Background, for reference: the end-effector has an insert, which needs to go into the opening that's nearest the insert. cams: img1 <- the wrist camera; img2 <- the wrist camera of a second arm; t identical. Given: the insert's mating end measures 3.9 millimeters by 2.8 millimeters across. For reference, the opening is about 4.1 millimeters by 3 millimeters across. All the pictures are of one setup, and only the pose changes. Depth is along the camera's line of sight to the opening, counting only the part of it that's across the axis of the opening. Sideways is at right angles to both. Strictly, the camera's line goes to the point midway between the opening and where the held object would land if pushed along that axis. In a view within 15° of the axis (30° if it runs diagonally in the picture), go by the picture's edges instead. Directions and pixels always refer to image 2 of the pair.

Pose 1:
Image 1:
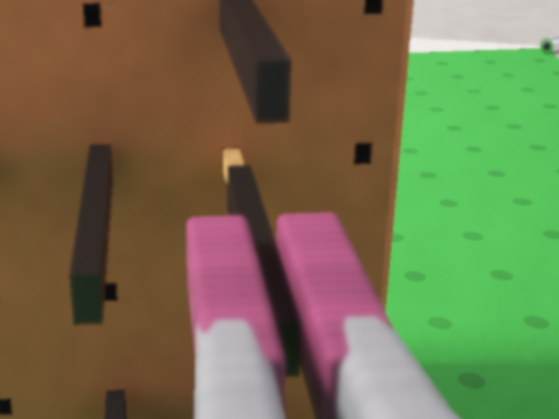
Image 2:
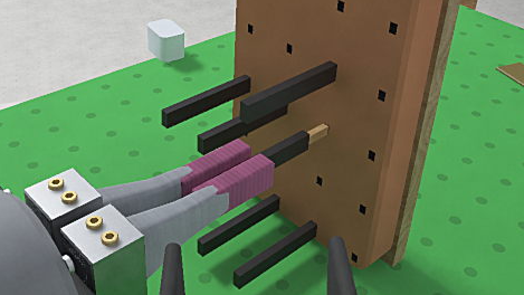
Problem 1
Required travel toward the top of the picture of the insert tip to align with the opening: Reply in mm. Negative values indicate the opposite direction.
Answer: 0
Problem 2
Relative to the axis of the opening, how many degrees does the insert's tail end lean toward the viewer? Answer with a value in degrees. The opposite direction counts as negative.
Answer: 0
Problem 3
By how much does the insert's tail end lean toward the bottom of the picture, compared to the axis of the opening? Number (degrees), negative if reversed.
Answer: 0
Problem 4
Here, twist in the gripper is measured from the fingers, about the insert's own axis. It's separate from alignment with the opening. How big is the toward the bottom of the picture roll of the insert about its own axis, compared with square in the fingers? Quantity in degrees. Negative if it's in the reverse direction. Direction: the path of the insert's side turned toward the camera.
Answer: 0
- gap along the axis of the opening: 0 mm

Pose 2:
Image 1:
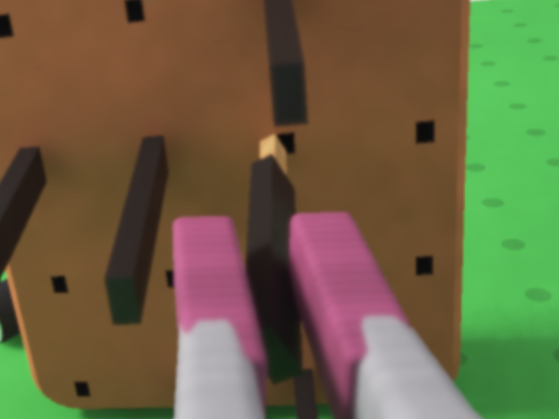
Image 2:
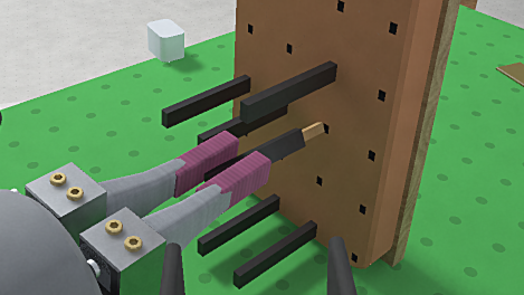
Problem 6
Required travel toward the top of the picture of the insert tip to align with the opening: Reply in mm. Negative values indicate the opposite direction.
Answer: -2
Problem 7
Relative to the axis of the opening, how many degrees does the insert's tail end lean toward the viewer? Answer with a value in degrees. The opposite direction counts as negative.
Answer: -1
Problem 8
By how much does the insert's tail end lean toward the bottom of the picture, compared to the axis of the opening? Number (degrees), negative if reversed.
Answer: -1
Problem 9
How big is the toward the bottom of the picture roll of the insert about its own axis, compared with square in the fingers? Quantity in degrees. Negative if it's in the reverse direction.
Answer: -31
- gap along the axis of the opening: 0 mm

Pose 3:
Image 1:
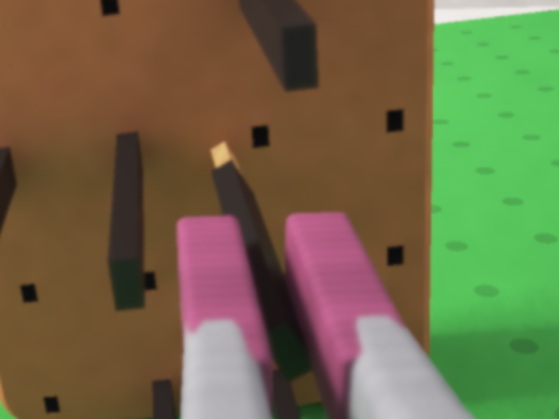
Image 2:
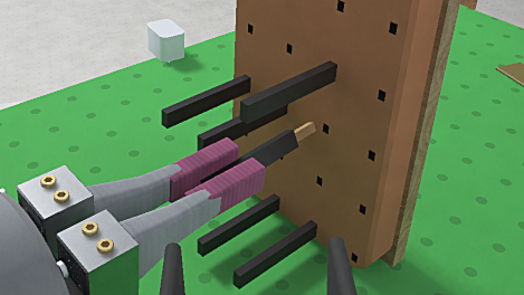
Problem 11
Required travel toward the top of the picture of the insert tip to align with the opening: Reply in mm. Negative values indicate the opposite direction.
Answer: -3
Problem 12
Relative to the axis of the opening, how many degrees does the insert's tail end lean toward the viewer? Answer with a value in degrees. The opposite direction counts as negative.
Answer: 0
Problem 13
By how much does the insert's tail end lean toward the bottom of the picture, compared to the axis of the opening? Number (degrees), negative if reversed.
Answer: 2
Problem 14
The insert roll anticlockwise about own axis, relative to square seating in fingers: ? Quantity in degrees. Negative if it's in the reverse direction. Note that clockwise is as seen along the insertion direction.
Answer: 31
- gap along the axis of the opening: 0 mm

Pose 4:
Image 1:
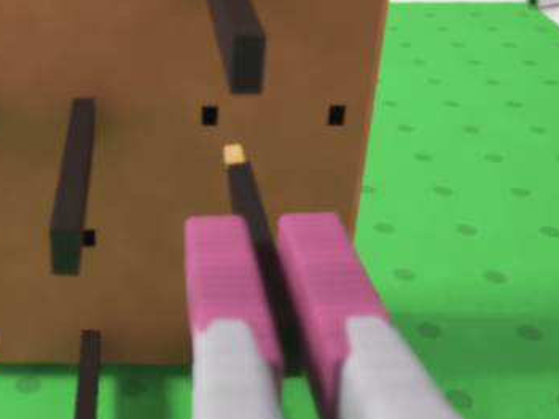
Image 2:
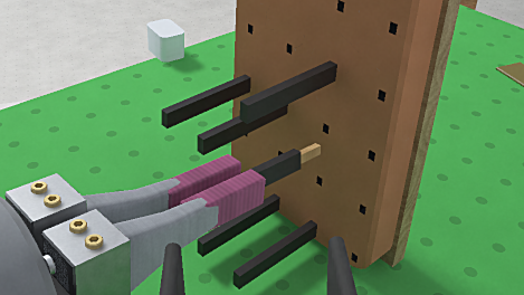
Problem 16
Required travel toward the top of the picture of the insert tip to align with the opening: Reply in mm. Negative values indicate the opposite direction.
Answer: 5
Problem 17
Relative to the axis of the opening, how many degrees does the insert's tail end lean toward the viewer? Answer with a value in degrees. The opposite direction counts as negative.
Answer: 3
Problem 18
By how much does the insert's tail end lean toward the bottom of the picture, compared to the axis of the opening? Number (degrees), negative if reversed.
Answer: -3
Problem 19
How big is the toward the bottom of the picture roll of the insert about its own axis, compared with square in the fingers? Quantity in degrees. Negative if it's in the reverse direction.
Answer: -6
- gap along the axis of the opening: 8 mm
